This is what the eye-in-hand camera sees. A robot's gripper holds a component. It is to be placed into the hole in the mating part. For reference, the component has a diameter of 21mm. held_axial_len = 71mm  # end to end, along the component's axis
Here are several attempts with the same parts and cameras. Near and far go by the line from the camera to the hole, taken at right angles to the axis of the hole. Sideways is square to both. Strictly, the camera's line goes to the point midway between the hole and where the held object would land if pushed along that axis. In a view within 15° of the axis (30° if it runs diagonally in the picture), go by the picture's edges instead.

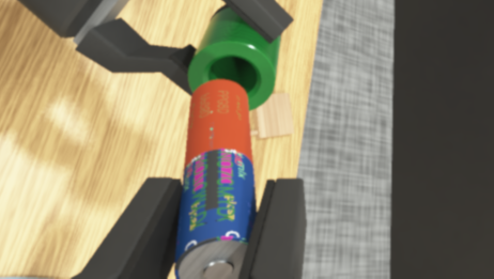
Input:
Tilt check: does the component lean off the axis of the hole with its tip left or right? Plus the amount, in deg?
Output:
10 degrees left
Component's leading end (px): (219,102)
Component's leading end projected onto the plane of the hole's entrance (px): (232,60)

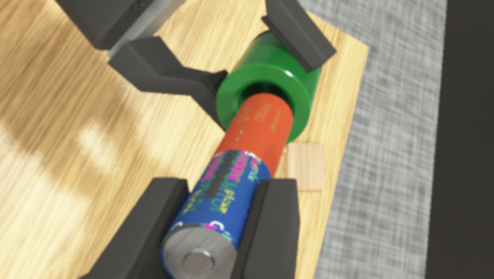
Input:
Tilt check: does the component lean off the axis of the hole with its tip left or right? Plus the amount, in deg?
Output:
1 degree right
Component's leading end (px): (266,117)
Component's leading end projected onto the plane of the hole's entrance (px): (269,109)

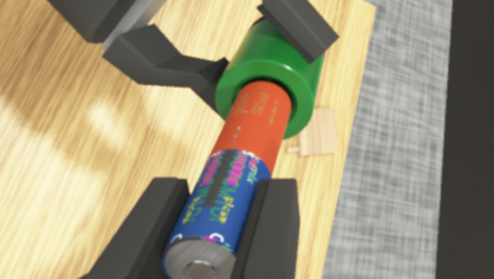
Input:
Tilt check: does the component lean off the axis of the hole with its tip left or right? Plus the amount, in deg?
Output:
0 degrees
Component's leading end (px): (264,104)
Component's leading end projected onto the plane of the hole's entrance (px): (264,103)

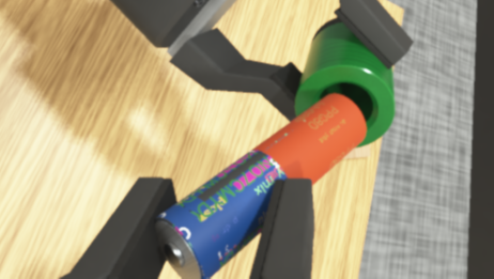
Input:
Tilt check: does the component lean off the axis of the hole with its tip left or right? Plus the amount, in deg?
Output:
34 degrees right
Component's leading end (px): (343,118)
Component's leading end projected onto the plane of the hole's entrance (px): (344,109)

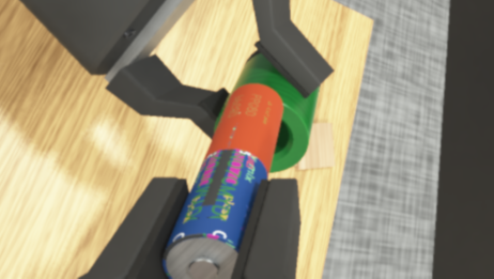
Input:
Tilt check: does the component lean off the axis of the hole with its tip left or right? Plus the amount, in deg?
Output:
2 degrees left
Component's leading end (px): (255,106)
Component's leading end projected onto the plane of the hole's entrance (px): (256,104)

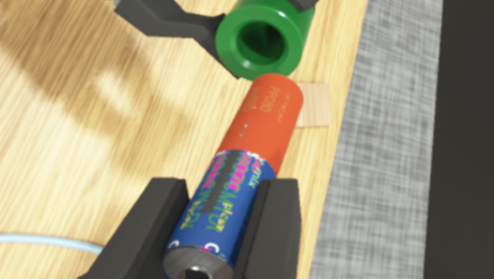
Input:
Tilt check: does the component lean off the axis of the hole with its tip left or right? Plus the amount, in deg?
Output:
3 degrees right
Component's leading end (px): (277,95)
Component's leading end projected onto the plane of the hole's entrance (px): (290,56)

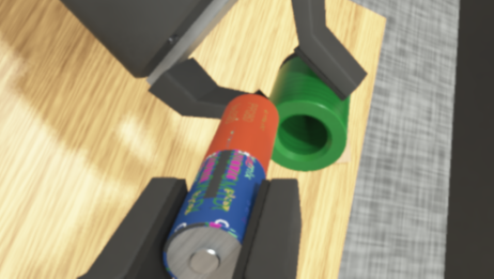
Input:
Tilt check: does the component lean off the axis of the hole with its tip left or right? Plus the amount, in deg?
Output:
3 degrees left
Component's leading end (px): (251,118)
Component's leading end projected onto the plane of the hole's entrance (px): (257,102)

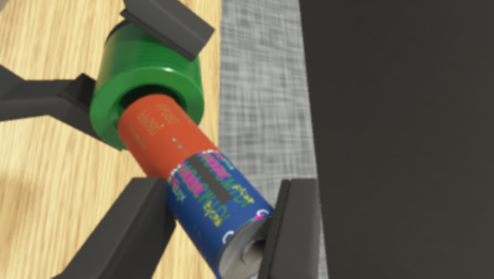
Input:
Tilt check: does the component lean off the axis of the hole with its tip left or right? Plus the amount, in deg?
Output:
22 degrees left
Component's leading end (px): (149,120)
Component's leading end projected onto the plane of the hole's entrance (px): (149,112)
